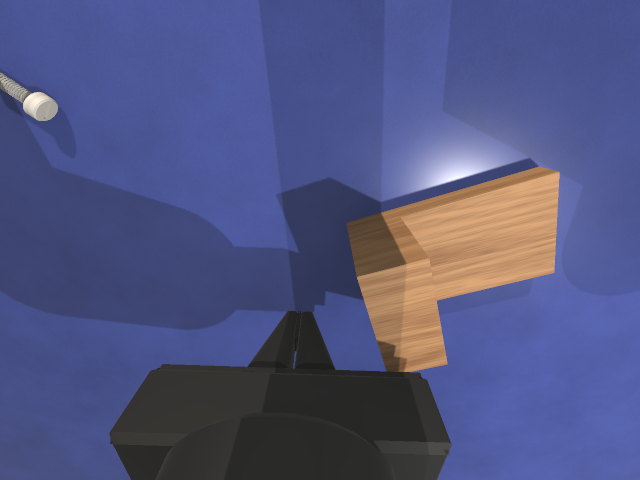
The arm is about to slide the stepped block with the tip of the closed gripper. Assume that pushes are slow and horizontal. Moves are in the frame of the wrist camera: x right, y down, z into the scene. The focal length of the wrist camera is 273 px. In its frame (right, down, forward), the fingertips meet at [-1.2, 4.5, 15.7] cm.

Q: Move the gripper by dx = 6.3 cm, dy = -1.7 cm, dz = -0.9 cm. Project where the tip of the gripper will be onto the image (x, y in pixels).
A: [415, 291]

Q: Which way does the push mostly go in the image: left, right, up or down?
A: right

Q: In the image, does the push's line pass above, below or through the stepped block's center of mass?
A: Below it

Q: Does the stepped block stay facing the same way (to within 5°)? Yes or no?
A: No
